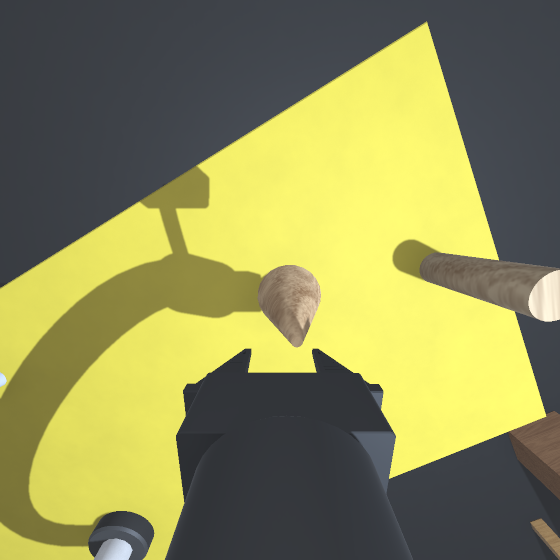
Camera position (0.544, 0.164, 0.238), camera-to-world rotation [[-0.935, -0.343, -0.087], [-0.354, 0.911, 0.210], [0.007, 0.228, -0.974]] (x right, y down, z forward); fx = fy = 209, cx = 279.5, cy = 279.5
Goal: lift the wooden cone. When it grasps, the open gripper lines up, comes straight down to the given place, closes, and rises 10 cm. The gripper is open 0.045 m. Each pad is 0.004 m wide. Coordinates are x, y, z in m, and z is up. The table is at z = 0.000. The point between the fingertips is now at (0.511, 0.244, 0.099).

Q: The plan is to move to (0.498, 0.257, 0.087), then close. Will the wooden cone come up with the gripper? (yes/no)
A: no
